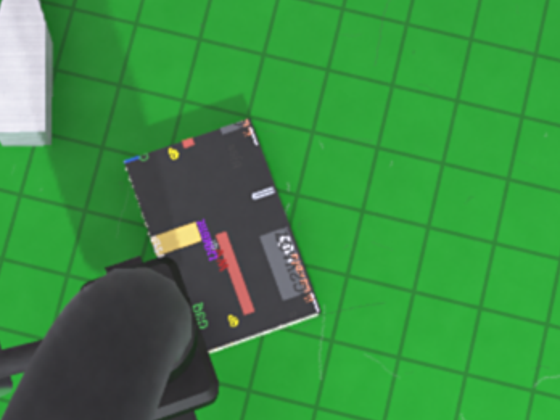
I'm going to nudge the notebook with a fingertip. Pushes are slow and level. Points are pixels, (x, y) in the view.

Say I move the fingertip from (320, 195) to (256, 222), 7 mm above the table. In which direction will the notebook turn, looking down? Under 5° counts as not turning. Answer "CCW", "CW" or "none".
none
